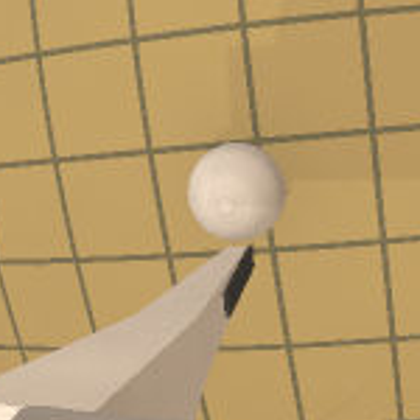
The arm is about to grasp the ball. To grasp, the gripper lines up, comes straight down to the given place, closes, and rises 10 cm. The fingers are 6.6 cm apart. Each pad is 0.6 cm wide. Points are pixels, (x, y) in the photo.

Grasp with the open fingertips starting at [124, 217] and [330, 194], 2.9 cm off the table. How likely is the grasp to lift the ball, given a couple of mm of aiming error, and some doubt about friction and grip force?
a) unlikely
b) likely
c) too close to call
a
